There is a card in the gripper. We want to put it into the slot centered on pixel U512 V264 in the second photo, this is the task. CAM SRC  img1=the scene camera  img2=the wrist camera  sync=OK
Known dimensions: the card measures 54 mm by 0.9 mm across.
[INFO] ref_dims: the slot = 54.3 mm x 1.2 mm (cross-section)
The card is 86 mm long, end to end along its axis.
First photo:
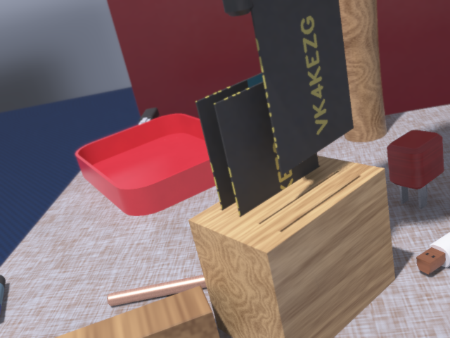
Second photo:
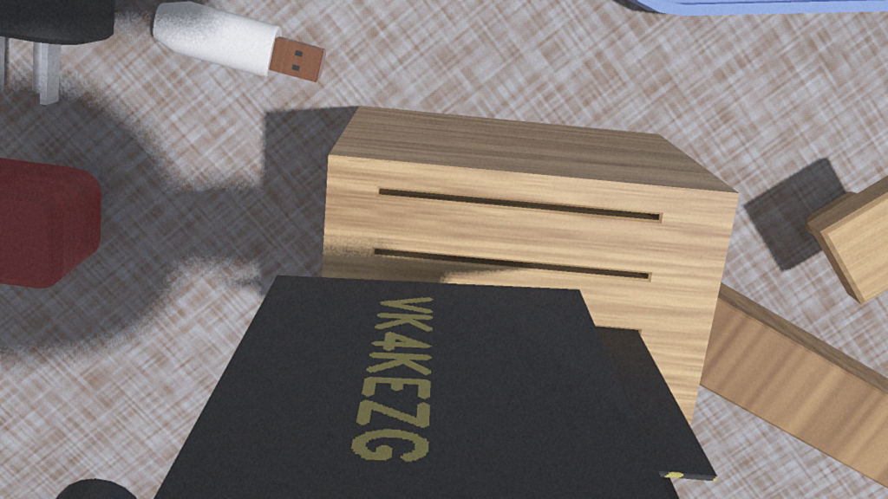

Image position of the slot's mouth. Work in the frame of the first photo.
(301, 194)
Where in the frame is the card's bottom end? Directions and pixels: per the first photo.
(319, 150)
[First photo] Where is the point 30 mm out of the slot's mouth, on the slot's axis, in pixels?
(290, 132)
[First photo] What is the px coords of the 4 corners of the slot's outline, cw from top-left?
(259, 221), (336, 170), (338, 171), (261, 222)
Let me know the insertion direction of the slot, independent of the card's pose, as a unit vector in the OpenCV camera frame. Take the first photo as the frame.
[0.22, 0.90, 0.39]
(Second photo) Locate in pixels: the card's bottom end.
(428, 284)
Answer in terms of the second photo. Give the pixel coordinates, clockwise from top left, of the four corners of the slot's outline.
(379, 249), (644, 273), (643, 279), (379, 255)
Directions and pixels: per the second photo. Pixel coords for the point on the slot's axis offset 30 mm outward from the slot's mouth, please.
(526, 325)
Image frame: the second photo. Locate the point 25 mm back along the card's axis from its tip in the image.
(425, 342)
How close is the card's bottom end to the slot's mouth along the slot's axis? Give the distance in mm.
15.0 mm
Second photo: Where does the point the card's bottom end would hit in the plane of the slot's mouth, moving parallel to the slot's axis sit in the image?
(429, 257)
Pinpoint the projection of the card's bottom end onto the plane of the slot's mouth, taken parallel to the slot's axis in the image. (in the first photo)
(324, 179)
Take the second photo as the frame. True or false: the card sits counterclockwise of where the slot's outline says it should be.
True.
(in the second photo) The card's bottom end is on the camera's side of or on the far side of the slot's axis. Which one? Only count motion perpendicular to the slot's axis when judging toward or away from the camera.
Camera's side
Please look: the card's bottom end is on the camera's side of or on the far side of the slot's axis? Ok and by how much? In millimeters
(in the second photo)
3.1 mm to the camera's side
